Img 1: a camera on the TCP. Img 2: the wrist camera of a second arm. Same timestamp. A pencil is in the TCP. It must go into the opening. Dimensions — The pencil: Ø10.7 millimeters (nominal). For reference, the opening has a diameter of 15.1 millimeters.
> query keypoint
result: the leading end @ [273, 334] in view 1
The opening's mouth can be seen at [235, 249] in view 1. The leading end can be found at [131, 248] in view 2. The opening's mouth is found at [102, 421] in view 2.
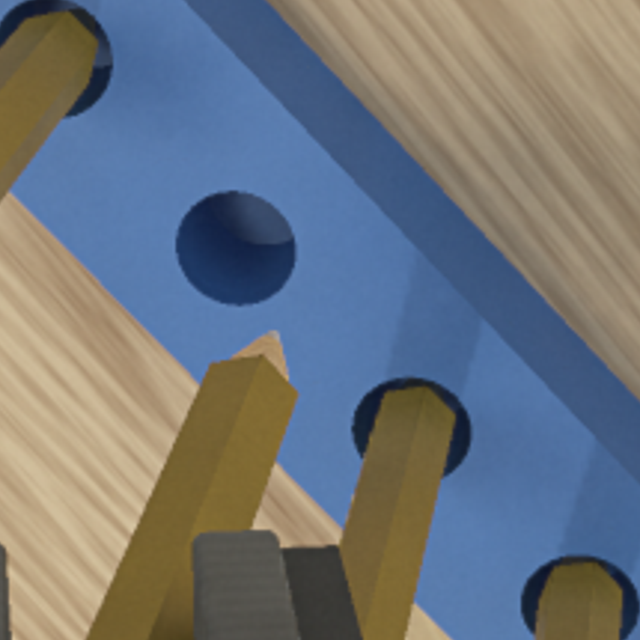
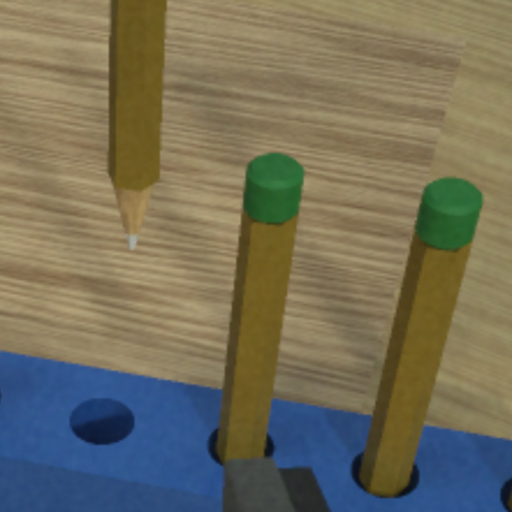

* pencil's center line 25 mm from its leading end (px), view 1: [235, 429]
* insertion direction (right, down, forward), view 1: [0.23, -0.49, 0.84]
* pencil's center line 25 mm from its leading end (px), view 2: [134, 147]
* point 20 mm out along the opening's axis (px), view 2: [103, 357]
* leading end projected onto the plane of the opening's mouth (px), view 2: [126, 384]
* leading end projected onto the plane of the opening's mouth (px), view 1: [328, 199]

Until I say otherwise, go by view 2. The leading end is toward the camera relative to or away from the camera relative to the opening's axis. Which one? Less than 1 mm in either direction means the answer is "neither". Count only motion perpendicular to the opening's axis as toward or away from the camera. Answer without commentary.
away

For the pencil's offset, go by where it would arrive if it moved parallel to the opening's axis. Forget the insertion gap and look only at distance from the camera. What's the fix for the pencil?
Move it toward the camera.

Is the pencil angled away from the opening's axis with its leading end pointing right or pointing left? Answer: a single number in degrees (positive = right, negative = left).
+0.4

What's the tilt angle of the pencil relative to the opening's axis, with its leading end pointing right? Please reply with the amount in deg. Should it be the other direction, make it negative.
+0.4

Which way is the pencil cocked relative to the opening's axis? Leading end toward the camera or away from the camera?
toward
